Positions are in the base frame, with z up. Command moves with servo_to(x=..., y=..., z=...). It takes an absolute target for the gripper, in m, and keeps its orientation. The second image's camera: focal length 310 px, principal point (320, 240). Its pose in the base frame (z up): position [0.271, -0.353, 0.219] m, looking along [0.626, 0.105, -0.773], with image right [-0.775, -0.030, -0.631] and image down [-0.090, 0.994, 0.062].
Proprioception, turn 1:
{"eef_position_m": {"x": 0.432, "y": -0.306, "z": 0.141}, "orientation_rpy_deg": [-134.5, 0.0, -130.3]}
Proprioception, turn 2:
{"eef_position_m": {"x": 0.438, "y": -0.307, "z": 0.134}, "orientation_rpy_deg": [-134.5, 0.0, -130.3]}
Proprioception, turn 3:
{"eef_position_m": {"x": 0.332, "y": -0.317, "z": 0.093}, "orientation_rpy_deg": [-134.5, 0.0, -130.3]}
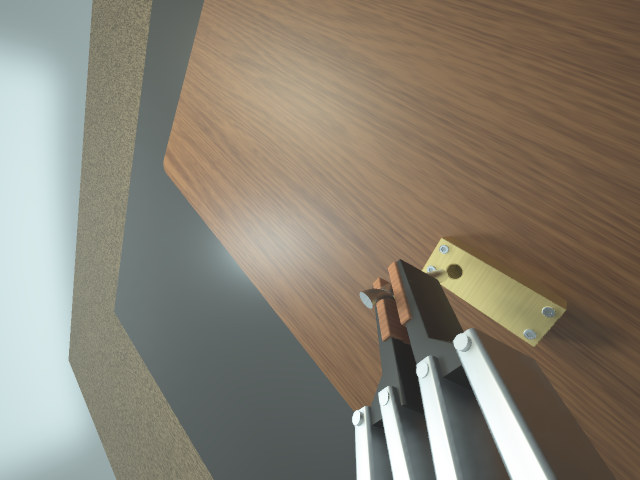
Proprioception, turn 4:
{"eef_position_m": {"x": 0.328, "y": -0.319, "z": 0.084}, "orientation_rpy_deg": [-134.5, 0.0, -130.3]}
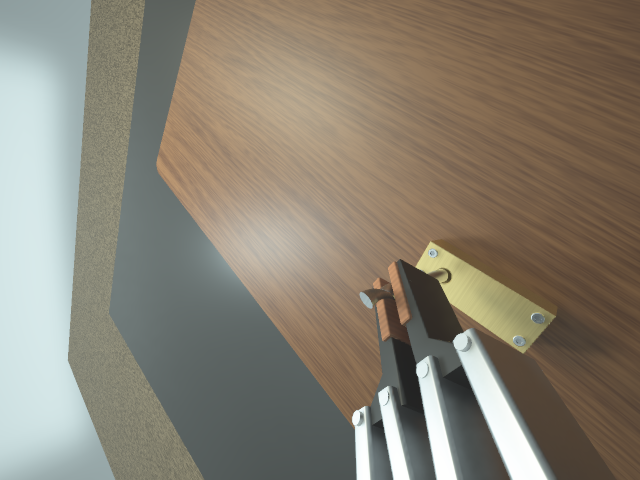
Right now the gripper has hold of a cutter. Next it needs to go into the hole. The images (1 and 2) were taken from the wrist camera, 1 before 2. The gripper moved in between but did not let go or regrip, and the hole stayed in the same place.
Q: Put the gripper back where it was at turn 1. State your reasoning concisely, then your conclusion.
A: Now at {"x": 0.328, "y": -0.319, "z": 0.084}
Move by {"x": 0.104, "y": 0.013, "z": 0.057}
x: 0.328 + 0.104 = 0.432
y: -0.319 + 0.013 = -0.306
z: 0.084 + 0.057 = 0.141
Answer: servo_to(x=0.432, y=-0.306, z=0.141)

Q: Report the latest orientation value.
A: [-134.5, 0.0, -130.3]

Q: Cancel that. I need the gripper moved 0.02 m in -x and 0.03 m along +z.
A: servo_to(x=0.308, y=-0.319, z=0.114)

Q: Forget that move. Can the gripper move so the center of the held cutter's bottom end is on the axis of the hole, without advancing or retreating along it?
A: servo_to(x=0.332, y=-0.315, z=0.084)
